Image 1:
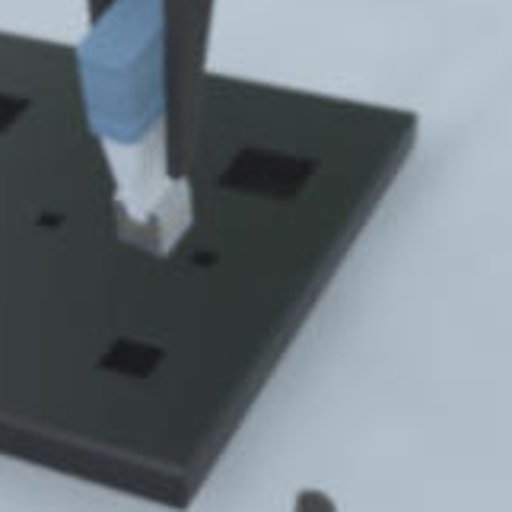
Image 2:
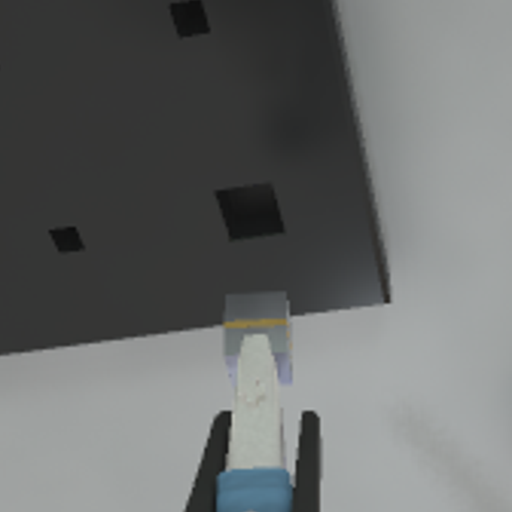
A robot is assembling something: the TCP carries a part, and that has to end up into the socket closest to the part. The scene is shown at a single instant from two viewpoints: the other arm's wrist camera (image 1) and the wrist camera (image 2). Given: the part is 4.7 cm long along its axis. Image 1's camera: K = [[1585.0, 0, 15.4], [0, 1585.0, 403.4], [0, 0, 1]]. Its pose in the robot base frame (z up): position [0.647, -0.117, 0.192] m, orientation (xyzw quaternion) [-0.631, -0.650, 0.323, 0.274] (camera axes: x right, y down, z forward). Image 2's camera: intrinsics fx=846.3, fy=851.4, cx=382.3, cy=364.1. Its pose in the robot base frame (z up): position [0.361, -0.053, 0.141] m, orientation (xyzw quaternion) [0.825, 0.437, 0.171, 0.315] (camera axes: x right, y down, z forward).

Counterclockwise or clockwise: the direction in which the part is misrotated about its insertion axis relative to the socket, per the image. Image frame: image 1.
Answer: clockwise
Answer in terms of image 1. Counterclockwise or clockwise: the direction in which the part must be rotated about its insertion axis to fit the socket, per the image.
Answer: counterclockwise
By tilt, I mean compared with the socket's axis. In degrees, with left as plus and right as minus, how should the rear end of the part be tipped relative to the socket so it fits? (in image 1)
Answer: -5°
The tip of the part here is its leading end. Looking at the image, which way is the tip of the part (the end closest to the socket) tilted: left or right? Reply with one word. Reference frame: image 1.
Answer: right
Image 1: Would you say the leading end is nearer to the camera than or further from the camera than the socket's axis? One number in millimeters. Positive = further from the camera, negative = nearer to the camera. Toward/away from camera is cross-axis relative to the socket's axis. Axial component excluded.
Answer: -2
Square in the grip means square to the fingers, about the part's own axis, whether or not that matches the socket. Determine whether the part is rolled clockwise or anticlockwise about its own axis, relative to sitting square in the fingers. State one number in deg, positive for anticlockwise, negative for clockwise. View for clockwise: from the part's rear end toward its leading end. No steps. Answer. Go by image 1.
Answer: -1
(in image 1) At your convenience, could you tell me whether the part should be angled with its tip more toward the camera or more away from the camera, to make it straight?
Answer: Toward
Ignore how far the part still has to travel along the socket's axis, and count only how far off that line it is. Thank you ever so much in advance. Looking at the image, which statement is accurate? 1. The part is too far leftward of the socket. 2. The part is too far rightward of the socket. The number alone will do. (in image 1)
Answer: 2
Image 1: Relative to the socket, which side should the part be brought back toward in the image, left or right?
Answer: Left
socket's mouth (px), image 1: (131, 356)
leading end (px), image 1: (156, 231)
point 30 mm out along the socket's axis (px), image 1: (130, 220)
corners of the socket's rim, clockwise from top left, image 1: (118, 334), (168, 347), (145, 379), (94, 365)
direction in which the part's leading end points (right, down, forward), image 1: [0.16, 0.56, 0.81]
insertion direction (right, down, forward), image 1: [0.05, 0.77, 0.64]
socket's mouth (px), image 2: (250, 212)
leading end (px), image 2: (259, 308)
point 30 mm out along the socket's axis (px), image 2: (228, 317)
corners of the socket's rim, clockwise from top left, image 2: (214, 192), (270, 183), (284, 232), (230, 240)
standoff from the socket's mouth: 29 mm
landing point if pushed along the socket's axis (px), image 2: (275, 208)
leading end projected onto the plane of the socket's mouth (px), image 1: (155, 362)
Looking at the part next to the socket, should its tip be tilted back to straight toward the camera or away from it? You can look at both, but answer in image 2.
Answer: Its tip should be tilted back away from the camera.
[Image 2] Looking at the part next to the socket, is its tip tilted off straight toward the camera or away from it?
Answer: Its tip is tilted off toward the camera.
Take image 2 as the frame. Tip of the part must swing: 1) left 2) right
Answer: 2
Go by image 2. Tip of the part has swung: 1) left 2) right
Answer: 1
